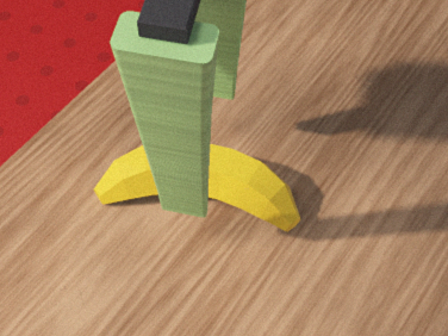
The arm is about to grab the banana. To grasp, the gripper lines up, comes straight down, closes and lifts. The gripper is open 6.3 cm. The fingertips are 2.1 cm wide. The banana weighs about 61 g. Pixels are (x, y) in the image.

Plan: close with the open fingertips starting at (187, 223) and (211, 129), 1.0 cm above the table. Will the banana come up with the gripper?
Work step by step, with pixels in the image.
Way in: clear.
The fingers overlap it by 1.8 cm from their tips.
Width at the pads: 3.4 cm
Once gripped, the pads press on it head-on.
Weight: about 61 g
Center of mass: (199, 177), 0.5 cm horizontally from the middle of where it's gripped
The pads can hold that.
Answer: Yes
